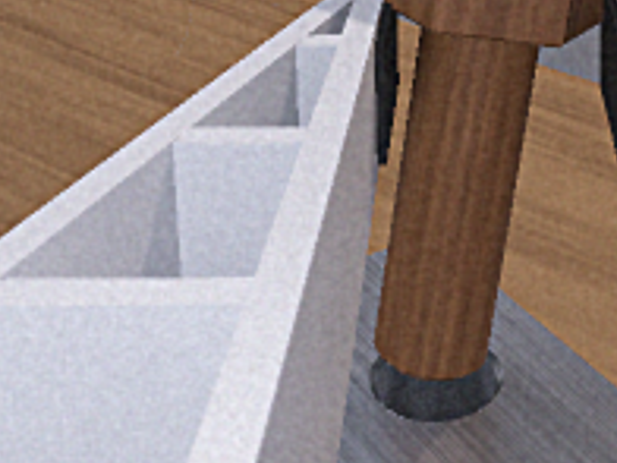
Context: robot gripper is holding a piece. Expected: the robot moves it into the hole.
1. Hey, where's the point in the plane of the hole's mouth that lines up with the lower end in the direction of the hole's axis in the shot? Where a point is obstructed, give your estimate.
(429,371)
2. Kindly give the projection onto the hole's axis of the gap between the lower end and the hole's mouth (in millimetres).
2.3
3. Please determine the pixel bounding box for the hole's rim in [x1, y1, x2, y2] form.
[376, 337, 496, 416]
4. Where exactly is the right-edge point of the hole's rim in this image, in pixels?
(496,373)
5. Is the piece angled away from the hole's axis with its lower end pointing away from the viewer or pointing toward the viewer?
toward
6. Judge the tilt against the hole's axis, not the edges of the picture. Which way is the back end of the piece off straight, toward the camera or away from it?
Away from the camera, by 8°.
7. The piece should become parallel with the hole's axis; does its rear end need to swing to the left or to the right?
left
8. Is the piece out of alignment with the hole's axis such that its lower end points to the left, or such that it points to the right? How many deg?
9° left
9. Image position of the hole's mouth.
(436,375)
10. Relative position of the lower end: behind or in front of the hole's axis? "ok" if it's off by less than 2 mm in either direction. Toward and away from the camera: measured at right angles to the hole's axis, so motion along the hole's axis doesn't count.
ok
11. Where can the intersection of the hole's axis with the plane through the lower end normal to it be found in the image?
(436,359)
